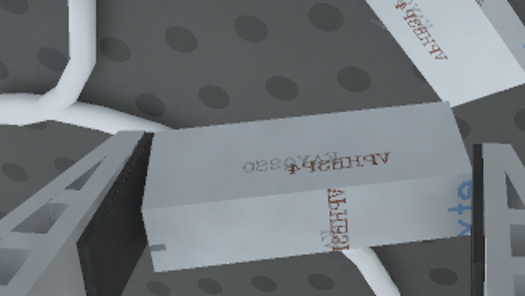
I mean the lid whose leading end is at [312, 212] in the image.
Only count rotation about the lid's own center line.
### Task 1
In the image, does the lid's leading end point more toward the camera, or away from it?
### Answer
Away
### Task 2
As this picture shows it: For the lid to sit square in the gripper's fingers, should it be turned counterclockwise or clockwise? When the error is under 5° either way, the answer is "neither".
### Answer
Clockwise
